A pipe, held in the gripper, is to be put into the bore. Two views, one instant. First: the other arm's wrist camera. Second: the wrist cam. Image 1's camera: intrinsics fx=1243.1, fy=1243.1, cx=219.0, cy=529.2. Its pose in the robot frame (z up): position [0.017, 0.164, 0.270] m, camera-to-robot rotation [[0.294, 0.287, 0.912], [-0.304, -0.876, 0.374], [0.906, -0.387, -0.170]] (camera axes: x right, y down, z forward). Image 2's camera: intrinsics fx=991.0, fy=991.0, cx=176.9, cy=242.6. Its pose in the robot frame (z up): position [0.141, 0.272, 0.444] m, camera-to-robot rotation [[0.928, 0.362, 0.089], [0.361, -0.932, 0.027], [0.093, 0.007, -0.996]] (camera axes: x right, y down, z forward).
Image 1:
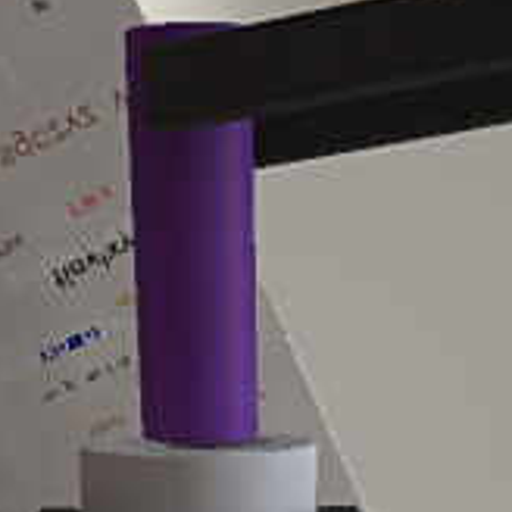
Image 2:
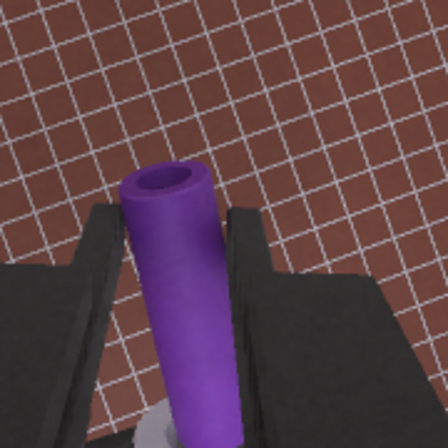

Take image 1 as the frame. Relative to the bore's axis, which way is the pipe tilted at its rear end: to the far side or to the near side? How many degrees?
6° to the near side

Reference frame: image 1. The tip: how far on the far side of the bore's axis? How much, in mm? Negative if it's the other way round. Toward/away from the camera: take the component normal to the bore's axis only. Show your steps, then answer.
Image 1: tip at (200, 432), bore at (198, 441)
Image 2: tip at (217, 425), bore at (217, 430)
Let g be the gap along the axis, d the offset away from image 1's camera, and s the offset to the right in image 1
s ≈ 0.3 mm
In image 1 it looks 1.3 mm out along the axis: 1.0 g + 0.1 d = 1.3
In image 2 it looks 0.0 mm across the axis (right is positive): 0.97 d + 0.26 s = 0.0
Solving: g = 1.3 mm, d = -0.1 mm
Final answer: -0.1

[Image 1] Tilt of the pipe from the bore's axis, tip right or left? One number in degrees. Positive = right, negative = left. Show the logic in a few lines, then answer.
Tip at (200, 432)
50 mm back along its center line: (188, 73)
If it were straight, that would be at (197, 79)
The difference has a component of 8.3 px left
At about 7.19 px/mm, that's 8.3 / 7.19 = 1.2 mm
Its rear end leans asin(1.2 / 50) = 1° that way, so its tip points right
Final answer: +1
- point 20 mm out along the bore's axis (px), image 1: (196, 304)
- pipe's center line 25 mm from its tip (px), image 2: (194, 322)
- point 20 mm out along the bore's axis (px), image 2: (211, 346)
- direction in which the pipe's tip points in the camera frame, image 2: [0.19, 0.89, 0.42]
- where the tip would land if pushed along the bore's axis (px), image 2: (218, 431)
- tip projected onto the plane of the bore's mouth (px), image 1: (200, 441)
